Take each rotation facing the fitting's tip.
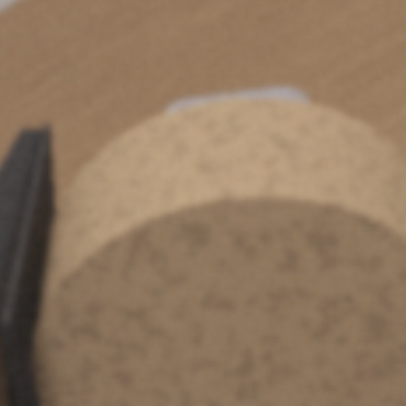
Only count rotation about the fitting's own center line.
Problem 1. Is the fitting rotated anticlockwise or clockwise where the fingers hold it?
clockwise

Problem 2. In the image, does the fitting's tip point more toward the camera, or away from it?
away

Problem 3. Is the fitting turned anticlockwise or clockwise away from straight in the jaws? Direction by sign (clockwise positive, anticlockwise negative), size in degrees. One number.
+8
